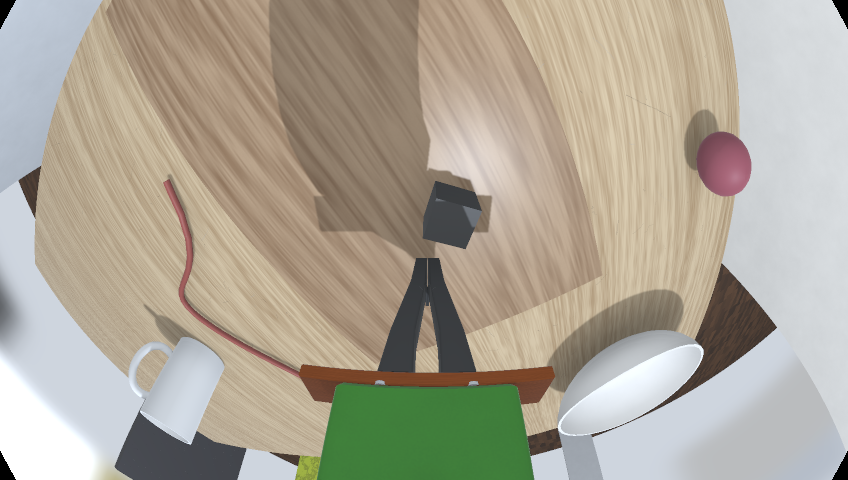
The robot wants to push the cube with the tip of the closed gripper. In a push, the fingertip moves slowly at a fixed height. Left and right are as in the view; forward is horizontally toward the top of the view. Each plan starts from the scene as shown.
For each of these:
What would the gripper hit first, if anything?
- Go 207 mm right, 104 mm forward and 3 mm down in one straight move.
The cube
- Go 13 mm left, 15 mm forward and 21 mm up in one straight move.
Nothing
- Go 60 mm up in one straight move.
Nothing
